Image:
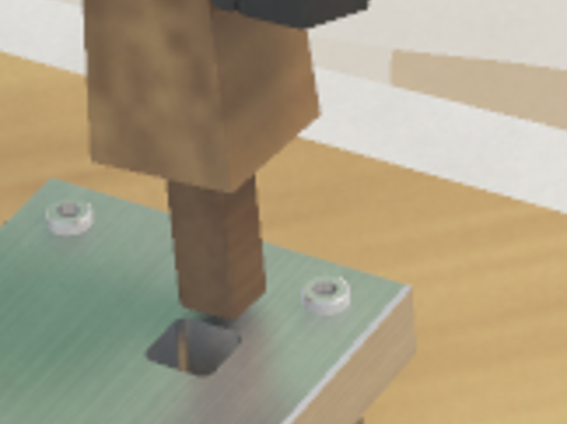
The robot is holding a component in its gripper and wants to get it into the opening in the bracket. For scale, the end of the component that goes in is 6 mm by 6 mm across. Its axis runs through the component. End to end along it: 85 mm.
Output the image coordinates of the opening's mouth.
[193, 346]
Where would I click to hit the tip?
[223, 298]
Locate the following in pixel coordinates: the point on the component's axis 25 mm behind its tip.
[195, 43]
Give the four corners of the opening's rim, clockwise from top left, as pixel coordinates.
[179, 314], [247, 336], [207, 379], [139, 357]
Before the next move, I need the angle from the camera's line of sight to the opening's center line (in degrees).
52.7 degrees
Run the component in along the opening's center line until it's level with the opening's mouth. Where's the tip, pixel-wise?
[224, 311]
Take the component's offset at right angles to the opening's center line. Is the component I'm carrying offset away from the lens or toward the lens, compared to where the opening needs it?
It's offset away from the lens.
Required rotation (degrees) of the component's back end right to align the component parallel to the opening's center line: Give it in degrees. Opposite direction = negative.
1.1
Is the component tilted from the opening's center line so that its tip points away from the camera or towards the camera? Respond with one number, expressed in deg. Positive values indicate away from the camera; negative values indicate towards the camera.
-6.8
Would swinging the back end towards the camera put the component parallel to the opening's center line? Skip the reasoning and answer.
Yes
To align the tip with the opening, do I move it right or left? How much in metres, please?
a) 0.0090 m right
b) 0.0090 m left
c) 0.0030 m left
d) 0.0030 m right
c
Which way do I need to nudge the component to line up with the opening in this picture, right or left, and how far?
Left, 3.0 mm
